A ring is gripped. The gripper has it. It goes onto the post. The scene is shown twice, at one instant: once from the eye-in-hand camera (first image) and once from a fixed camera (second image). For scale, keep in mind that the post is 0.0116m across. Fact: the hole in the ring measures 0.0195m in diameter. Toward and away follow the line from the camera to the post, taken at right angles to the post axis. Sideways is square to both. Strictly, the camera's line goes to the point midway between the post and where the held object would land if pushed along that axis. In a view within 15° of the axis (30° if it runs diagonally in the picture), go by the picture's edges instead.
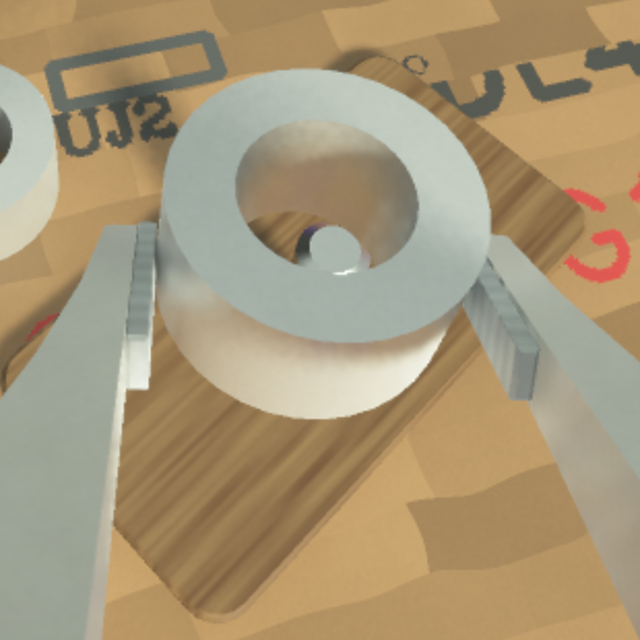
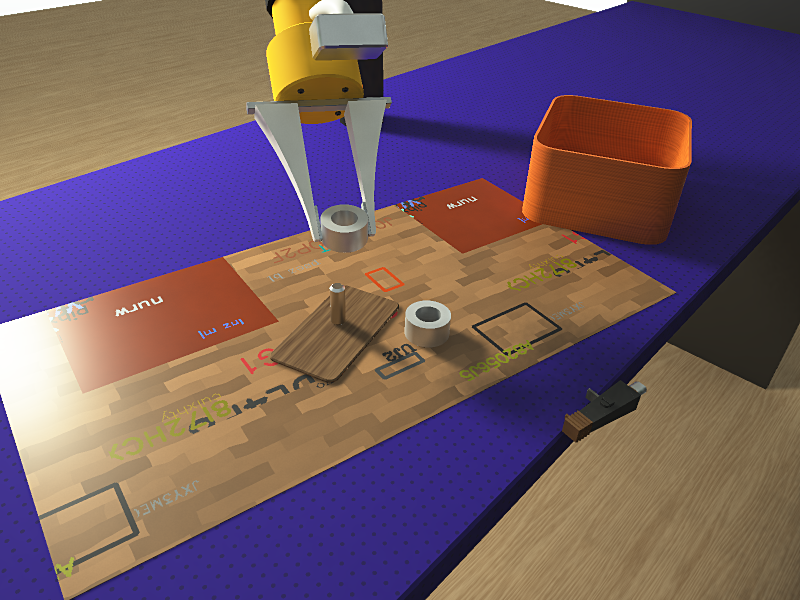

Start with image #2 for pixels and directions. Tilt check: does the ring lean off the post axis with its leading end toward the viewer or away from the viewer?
away

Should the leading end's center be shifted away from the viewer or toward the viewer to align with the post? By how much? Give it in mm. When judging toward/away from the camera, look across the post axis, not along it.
toward, 20 mm
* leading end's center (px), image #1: [299, 280]
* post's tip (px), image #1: [335, 249]
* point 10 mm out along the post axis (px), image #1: [347, 219]
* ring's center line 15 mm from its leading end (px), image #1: [320, 211]
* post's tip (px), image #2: [337, 285]
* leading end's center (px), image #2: [344, 238]
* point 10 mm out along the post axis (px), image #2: [337, 274]
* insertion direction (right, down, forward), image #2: [-0.03, 0.80, 0.60]
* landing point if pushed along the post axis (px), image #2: [345, 270]
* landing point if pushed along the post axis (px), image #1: [269, 362]

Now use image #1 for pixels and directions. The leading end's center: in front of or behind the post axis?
in front

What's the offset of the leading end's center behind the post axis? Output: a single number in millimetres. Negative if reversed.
-21
